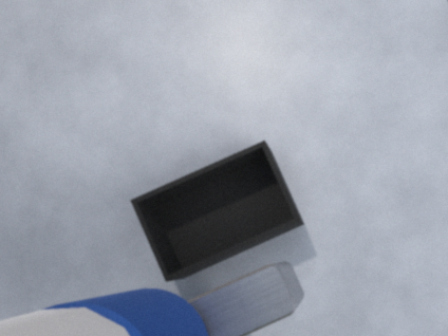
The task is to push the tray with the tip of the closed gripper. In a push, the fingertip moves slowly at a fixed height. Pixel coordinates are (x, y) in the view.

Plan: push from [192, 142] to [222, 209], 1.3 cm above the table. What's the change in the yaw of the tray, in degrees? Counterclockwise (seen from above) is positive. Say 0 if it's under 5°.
0
